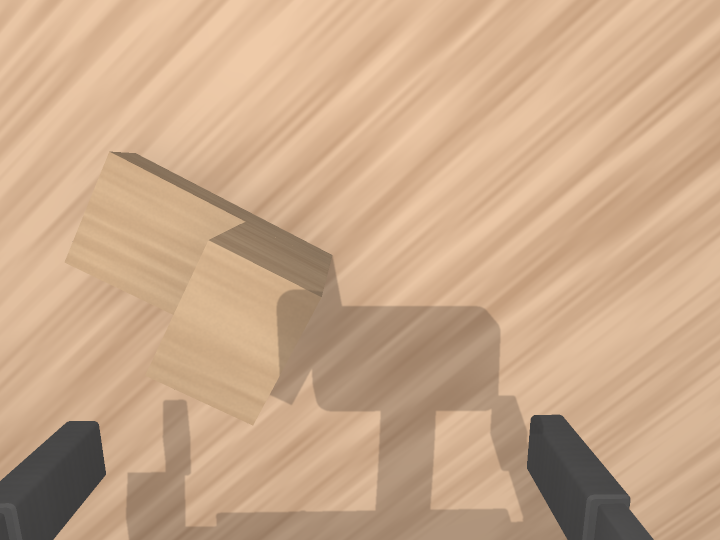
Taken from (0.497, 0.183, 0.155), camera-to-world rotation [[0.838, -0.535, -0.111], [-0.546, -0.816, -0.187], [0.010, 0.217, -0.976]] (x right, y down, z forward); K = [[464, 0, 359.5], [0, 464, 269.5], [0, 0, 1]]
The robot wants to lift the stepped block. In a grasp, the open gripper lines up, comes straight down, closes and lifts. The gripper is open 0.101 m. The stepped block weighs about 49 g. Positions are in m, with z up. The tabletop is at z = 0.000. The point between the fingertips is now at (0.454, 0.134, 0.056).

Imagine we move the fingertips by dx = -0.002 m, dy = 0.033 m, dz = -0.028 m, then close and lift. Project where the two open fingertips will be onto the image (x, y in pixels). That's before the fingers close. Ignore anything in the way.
(75, 308) and (430, 303)

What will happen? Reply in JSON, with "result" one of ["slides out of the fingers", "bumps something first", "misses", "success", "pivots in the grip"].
{"result": "success"}
